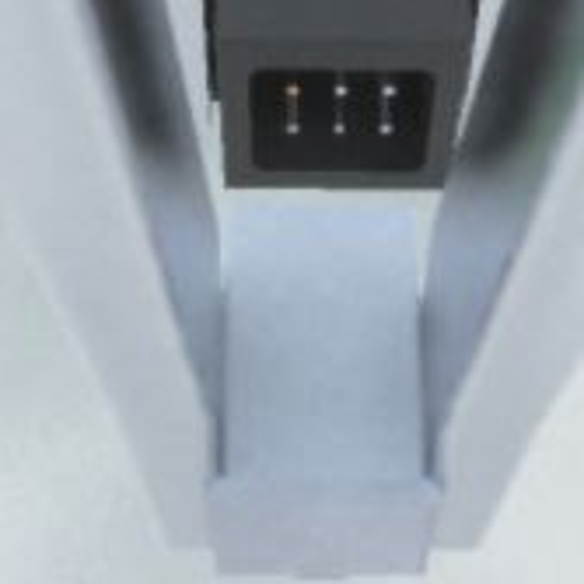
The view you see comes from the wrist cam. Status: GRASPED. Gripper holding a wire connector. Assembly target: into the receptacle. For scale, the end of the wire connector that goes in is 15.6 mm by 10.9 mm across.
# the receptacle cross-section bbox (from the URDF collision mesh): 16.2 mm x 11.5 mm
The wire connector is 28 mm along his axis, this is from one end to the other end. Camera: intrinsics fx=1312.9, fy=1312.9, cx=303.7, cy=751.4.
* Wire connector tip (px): (320,248)
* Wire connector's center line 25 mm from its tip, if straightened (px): (322,506)
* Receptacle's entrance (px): (340,122)
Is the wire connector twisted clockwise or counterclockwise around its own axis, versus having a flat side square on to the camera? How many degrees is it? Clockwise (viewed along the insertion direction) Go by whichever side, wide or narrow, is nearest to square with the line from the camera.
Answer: Clockwise, 2°
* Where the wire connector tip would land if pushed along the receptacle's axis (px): (319,118)
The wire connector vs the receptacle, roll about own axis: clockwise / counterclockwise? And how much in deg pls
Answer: 0°
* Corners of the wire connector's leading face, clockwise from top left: (225,200), (418,202), (406,292), (230,291)
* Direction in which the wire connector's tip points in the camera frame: [0.00, -0.94, 0.34]
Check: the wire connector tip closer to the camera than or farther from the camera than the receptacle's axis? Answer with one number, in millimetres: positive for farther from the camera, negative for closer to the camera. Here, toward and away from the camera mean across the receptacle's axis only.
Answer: -0.6
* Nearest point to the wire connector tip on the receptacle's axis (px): (342,253)
